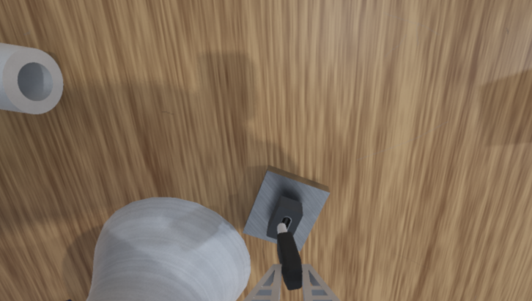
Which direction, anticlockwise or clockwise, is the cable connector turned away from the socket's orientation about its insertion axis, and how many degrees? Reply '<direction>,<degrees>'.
anticlockwise,22
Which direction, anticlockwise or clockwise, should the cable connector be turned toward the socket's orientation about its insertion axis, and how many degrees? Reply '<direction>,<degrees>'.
clockwise,22
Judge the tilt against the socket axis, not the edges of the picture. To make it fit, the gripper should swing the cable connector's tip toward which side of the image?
Right
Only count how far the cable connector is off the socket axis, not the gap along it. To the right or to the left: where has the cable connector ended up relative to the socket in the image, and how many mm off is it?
To the left, 1.6 mm
